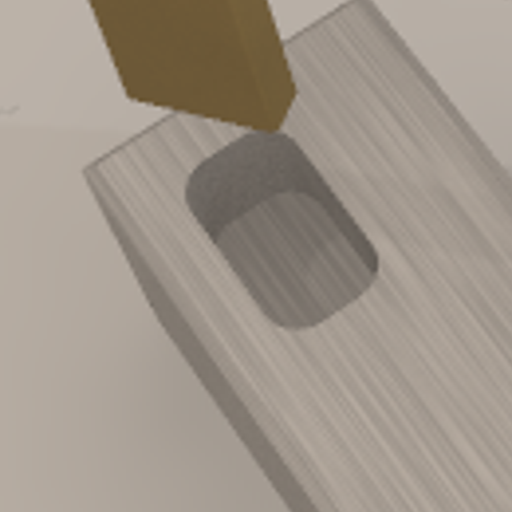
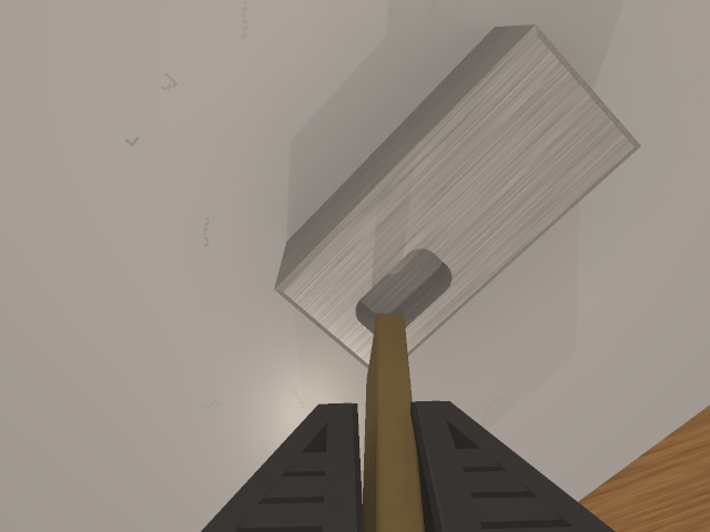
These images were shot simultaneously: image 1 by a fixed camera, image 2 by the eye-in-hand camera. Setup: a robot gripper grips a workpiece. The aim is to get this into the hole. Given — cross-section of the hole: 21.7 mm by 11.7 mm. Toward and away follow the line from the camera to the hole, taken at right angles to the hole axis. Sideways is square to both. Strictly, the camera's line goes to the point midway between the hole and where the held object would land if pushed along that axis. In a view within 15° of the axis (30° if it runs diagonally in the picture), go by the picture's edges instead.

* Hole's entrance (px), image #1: (280, 227)
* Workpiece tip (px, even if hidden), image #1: (213, 97)
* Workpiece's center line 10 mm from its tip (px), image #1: (191, 36)
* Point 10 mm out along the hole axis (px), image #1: (259, 177)
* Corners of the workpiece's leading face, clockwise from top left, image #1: (153, 65), (289, 97), (274, 130), (136, 97)
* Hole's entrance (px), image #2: (403, 294)
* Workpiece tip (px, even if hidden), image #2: (385, 348)
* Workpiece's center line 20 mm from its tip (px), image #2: (386, 406)
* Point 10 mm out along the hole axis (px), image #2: (408, 314)
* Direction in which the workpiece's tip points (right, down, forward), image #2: [0.04, -0.35, 0.93]
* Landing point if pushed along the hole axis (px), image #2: (380, 315)
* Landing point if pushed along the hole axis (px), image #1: (247, 177)

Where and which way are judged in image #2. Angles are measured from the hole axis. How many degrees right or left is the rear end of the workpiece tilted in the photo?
3.2° left.

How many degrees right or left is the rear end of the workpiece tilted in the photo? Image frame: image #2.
3.2° left.

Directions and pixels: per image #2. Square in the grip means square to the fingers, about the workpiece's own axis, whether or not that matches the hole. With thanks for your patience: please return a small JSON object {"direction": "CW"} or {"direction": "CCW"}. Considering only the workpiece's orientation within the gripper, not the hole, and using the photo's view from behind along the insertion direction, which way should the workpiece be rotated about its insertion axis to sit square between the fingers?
{"direction": "CCW"}

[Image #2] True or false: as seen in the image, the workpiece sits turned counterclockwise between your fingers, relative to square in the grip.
False

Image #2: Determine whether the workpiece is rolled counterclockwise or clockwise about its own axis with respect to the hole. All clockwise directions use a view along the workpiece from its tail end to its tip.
Counterclockwise

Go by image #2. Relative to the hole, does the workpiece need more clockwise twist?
Yes.

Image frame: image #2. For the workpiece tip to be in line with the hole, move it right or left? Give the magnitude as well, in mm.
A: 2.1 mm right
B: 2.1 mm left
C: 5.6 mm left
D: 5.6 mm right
D

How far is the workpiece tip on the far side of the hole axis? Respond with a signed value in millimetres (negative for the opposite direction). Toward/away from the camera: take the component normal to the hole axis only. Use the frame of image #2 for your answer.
3.6

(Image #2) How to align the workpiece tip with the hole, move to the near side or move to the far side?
Near side

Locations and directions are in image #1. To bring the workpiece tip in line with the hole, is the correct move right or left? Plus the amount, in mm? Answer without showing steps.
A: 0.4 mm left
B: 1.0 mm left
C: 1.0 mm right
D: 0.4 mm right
C
